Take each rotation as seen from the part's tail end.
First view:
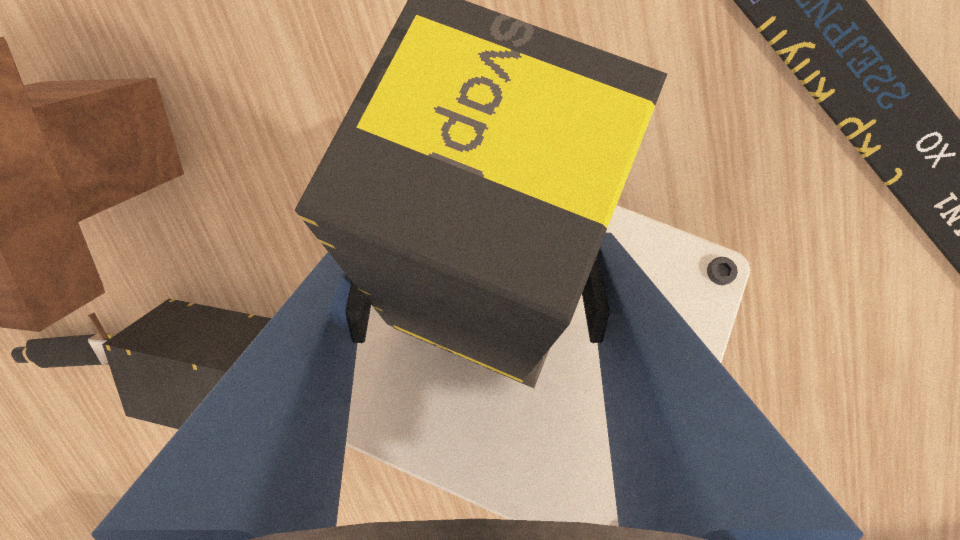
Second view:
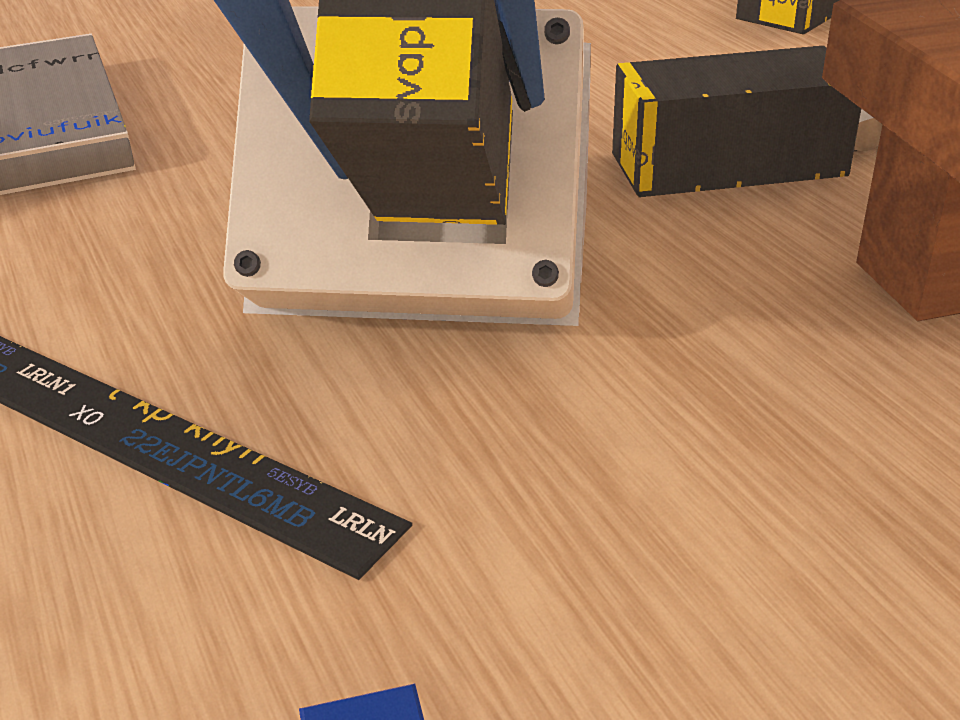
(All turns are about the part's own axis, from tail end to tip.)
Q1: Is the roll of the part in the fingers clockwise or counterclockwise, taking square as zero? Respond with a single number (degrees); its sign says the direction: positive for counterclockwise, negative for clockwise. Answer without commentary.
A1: -23.1

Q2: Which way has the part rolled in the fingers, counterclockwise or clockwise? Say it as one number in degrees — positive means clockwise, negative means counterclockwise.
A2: 23.1
